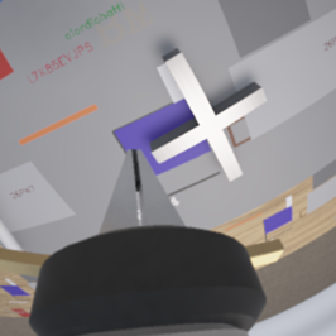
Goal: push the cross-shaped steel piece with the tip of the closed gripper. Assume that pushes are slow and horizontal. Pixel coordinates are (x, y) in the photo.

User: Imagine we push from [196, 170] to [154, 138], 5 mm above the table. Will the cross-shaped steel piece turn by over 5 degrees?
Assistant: Yes.
